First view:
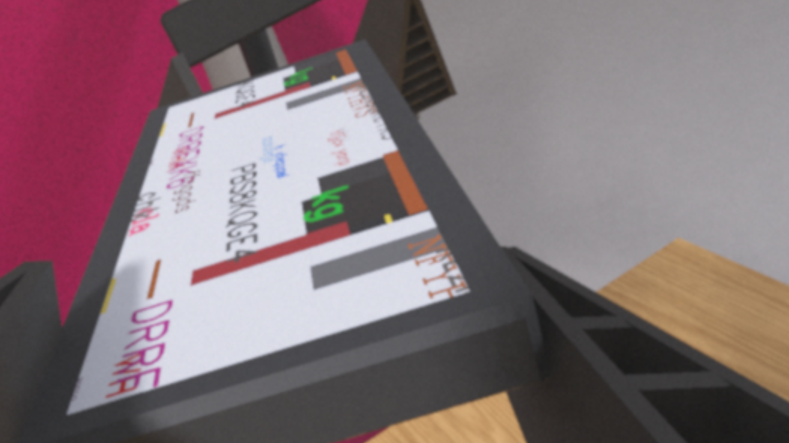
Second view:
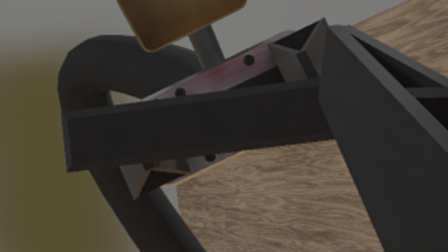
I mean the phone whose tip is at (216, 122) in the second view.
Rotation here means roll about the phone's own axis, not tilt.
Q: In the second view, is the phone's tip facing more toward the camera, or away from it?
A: toward
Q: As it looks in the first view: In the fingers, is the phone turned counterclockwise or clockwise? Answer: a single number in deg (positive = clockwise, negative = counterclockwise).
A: -18
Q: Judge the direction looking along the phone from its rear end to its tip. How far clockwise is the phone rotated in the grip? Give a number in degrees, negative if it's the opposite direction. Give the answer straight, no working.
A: -18
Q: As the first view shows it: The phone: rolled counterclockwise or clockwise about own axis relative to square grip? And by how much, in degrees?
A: counterclockwise, 18°
